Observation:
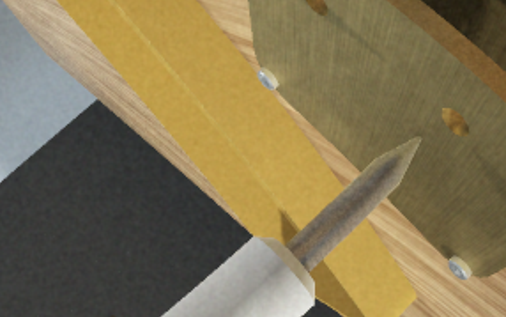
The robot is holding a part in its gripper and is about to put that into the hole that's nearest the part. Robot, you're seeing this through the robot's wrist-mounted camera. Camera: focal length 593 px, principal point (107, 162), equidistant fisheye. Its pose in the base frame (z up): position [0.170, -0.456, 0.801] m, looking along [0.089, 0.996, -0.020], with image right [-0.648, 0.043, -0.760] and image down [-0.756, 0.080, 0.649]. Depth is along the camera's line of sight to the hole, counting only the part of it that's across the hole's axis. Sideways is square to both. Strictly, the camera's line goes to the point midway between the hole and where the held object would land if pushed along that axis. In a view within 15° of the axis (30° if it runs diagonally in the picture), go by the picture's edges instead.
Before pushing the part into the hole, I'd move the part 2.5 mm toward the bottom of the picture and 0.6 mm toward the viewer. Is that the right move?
Yes. It's already straight, so go ahead.
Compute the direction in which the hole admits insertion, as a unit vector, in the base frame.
[0.00, 0.00, -1.00]
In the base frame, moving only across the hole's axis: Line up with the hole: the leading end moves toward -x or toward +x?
-x
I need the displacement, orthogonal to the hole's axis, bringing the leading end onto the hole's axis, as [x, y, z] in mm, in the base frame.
[-2.3, -1.3, 0.0]
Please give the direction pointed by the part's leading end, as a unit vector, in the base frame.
[0.00, 0.00, -1.00]
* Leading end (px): (419, 137)
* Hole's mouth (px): (455, 122)
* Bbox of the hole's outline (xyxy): [441, 107, 469, 136]
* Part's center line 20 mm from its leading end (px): (336, 221)
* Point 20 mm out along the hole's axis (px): (376, 205)
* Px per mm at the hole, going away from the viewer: 2.8
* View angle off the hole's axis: 61 degrees
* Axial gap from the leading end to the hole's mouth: 6.4 mm
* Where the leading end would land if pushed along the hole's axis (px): (443, 112)
